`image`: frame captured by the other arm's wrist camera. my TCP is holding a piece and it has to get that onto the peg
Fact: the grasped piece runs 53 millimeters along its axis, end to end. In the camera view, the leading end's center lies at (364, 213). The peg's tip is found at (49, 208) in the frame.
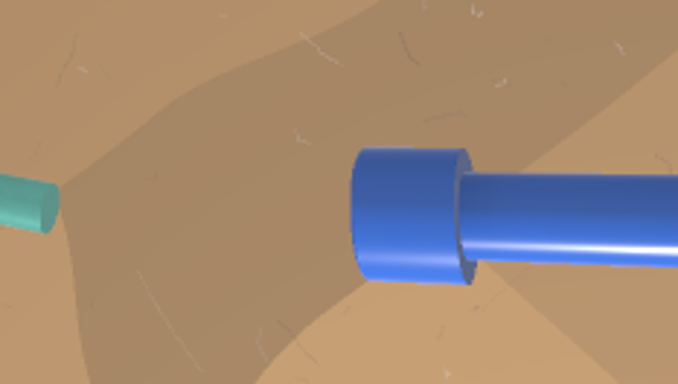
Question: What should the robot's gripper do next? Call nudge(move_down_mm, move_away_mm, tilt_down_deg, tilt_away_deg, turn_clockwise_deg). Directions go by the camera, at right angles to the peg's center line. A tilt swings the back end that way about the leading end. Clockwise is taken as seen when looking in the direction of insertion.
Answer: nudge(5.3, -7.2, 9, 3, 0)
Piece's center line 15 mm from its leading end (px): (531, 217)
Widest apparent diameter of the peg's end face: 51 px
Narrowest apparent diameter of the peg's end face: 17 px
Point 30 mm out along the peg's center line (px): (355, 270)
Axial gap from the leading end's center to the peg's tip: 29 mm
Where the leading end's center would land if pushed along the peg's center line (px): (82, 161)
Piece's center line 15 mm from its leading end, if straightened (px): (531, 244)
